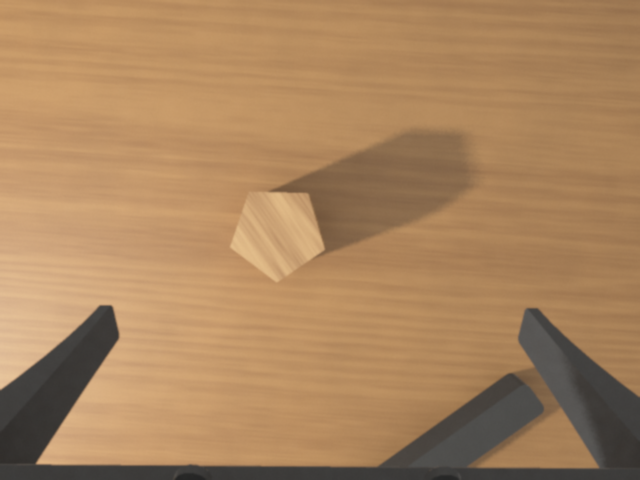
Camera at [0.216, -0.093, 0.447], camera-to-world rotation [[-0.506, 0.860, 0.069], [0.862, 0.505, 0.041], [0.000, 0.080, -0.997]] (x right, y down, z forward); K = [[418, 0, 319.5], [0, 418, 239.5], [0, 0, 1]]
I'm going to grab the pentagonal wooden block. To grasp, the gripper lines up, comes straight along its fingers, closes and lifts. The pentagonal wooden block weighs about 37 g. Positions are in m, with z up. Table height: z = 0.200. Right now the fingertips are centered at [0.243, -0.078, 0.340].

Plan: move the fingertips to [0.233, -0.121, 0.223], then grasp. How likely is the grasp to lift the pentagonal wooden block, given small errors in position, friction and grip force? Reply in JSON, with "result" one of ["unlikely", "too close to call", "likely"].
{"result": "likely"}

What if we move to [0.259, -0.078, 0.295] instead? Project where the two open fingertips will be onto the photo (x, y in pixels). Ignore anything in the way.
[154, 325] and [439, 327]

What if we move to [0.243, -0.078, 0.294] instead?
[176, 286] and [461, 289]

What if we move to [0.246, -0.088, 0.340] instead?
[77, 313] and [482, 316]

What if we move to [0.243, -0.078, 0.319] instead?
[149, 302] and [488, 304]

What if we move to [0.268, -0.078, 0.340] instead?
[71, 401] and [469, 404]

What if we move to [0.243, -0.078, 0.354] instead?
[86, 337] and [550, 340]
